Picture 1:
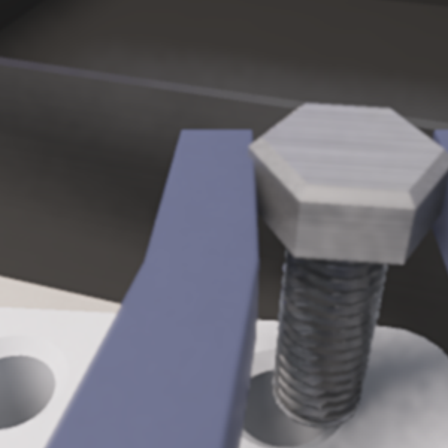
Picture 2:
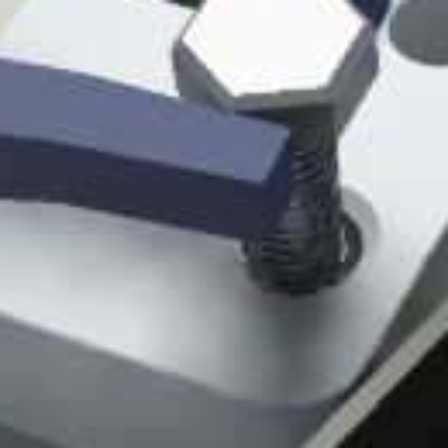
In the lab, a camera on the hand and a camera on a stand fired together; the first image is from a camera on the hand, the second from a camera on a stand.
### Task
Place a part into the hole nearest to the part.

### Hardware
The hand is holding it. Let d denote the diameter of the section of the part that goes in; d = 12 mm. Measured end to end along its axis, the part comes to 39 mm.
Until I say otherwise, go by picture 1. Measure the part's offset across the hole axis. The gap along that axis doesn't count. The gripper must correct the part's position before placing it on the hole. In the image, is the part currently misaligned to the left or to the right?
To the right
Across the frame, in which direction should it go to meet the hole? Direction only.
left
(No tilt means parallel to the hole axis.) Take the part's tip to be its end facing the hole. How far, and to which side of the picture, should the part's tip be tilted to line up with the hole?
2° to the right
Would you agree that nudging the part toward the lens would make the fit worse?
No
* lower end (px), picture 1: (315, 393)
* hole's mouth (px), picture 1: (283, 396)
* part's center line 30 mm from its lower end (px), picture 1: (342, 213)
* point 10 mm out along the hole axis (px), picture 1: (286, 343)
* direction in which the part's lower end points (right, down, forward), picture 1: [-0.03, 0.83, 0.56]
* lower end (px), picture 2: (294, 260)
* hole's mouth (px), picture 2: (307, 234)
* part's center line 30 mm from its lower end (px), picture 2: (278, 88)
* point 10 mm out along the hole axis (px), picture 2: (303, 177)
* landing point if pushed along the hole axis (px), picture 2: (294, 262)
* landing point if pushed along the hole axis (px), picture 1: (315, 395)
